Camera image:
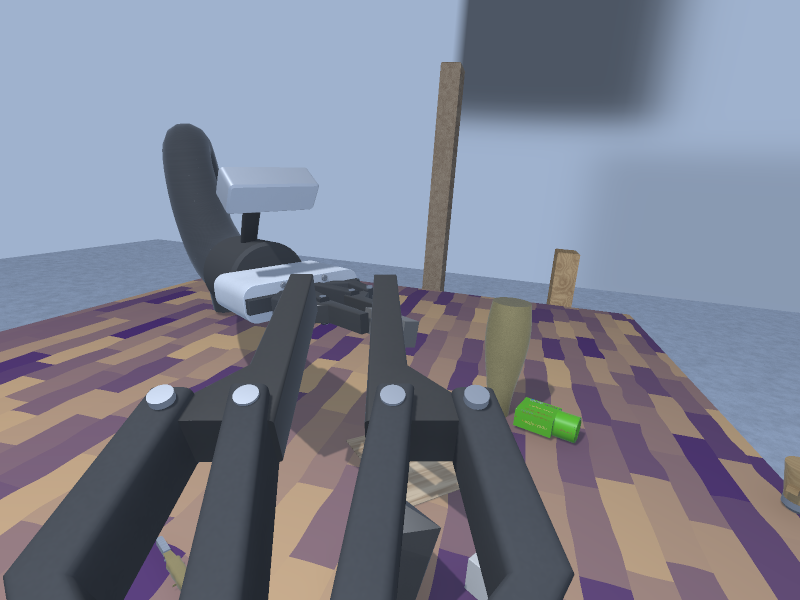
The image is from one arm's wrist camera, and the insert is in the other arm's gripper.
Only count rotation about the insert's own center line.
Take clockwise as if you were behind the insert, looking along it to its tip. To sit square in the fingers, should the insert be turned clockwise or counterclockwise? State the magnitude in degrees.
13.9° clockwise

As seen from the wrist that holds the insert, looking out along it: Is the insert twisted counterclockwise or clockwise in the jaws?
counterclockwise

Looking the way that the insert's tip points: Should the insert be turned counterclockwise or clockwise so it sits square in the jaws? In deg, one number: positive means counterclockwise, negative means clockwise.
-13.9
